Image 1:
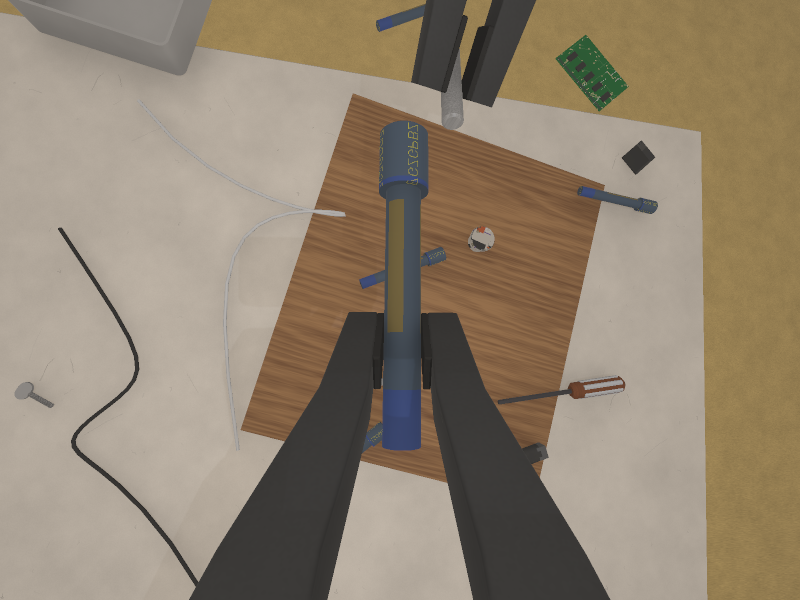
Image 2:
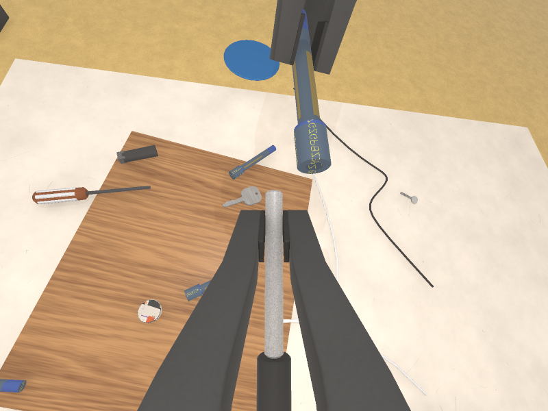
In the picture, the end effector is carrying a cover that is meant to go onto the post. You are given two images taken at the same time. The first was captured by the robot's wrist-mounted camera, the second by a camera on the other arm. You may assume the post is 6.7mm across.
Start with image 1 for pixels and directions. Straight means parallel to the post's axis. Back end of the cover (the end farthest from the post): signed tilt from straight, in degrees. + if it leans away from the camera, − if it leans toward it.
9°

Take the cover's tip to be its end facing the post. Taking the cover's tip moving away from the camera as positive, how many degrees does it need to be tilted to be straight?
9°

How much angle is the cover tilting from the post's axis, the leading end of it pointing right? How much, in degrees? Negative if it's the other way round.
1

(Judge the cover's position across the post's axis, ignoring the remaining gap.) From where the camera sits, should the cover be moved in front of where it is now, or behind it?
behind

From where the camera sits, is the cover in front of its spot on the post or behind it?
in front
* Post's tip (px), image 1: (452, 123)
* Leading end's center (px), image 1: (404, 135)
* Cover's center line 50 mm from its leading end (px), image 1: (402, 309)
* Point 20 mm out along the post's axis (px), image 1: (455, 178)
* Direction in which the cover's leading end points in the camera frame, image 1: [0.01, -0.98, 0.18]
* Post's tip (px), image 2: (274, 191)
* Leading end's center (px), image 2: (314, 166)
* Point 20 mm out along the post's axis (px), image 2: (274, 143)
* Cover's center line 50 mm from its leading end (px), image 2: (302, 69)
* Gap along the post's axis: 10.0 mm
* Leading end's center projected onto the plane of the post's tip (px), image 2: (314, 191)
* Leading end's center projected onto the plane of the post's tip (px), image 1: (404, 107)
